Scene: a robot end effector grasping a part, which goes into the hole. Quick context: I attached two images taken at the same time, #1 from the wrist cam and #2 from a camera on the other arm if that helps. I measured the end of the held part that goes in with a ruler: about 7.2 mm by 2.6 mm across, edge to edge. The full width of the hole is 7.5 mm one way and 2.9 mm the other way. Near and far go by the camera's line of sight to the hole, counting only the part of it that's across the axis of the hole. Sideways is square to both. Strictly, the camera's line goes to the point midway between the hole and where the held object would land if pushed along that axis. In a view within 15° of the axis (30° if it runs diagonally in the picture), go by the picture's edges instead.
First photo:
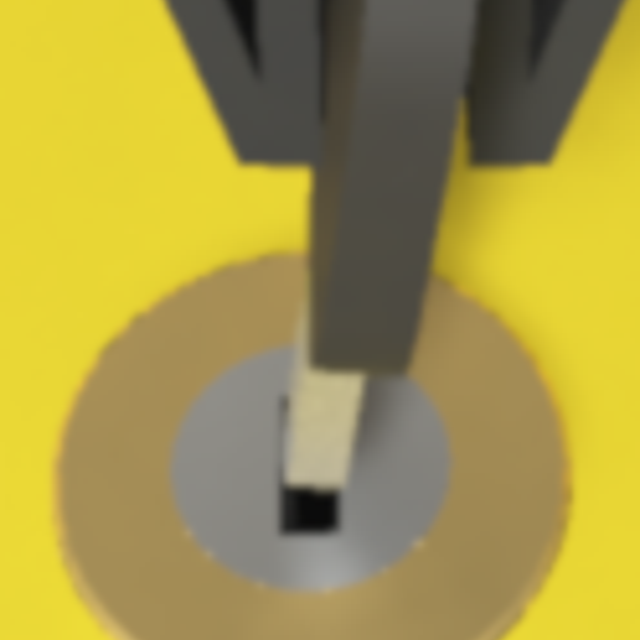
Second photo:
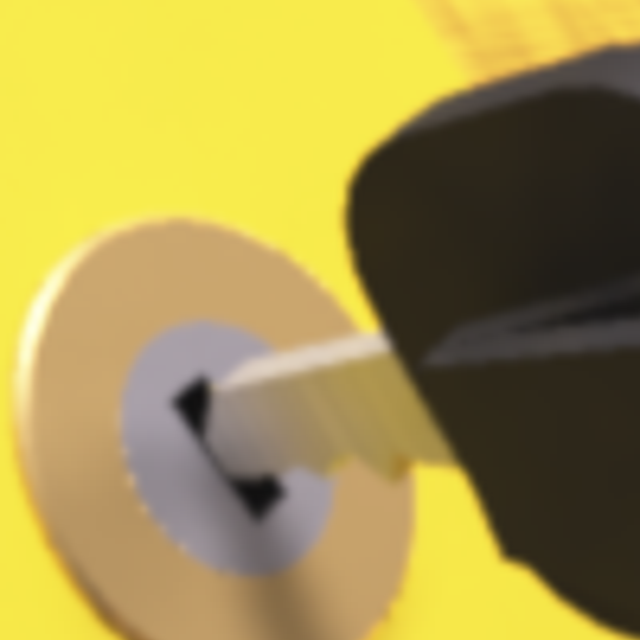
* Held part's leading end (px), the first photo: [310, 460]
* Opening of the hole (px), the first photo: [310, 463]
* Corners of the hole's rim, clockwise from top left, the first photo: [281, 394], [342, 394], [340, 535], [278, 535]
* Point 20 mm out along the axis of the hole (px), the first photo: [286, 222]
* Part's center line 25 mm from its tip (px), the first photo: [368, 86]
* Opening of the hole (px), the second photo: [229, 448]
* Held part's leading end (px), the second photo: [233, 444]
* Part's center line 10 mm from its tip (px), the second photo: [351, 420]
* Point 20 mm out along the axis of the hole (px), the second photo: [482, 319]
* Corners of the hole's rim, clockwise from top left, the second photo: [168, 402], [201, 372], [288, 494], [256, 525]
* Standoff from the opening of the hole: 0.5 mm
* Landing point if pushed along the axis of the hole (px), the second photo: [227, 447]
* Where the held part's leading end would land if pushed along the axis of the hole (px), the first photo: [311, 465]
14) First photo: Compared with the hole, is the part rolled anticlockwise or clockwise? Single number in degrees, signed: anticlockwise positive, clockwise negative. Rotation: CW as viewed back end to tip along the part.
0
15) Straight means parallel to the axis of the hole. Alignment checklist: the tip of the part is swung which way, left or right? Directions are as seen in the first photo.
left
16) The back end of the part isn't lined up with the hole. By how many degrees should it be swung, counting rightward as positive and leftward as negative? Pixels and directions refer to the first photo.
-9°
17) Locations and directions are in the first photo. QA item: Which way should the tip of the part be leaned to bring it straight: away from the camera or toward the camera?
The tip should be leaned 7° away from the camera.
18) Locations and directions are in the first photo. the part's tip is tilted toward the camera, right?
yes
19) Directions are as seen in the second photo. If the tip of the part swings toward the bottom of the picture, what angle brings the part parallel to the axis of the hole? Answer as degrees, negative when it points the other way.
9
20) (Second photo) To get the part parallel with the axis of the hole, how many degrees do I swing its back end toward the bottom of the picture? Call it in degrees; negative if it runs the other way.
-9
